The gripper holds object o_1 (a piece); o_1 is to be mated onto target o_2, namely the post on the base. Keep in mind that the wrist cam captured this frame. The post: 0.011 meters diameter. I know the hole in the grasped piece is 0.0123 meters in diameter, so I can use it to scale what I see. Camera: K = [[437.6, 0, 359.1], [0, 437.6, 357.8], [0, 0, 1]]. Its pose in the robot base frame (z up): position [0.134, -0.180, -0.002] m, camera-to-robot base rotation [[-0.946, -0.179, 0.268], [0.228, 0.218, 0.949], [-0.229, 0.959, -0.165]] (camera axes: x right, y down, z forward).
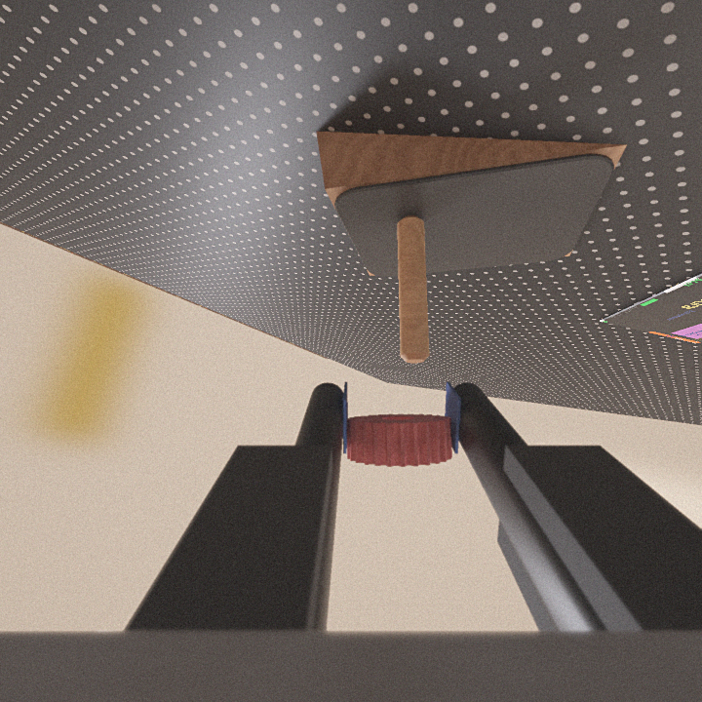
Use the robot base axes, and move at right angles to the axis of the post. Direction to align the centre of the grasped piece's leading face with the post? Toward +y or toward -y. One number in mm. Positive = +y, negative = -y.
-1
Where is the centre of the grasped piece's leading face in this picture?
(398, 418)
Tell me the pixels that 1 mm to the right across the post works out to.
2.6
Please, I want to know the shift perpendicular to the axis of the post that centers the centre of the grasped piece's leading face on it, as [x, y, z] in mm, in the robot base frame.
[-6.9, -1.2, -1.7]
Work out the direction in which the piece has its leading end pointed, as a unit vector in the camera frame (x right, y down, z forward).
[-0.02, -1.00, 0.05]
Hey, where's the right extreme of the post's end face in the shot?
(424, 360)
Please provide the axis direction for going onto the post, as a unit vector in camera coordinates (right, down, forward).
[0.00, -0.97, 0.22]
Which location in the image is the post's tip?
(415, 361)
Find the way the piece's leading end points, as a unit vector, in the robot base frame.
[0.21, -0.18, -0.96]
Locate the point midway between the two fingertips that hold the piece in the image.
(396, 406)
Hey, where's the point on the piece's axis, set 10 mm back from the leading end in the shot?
(398, 444)
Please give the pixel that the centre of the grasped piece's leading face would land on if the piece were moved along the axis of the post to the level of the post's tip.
(397, 362)
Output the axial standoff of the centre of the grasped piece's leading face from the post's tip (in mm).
21
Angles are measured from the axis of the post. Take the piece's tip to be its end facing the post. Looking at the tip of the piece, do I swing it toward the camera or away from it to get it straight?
Away
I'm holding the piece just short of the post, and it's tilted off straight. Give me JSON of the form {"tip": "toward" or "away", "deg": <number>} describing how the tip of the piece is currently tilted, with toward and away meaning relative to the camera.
{"tip": "toward", "deg": 10}
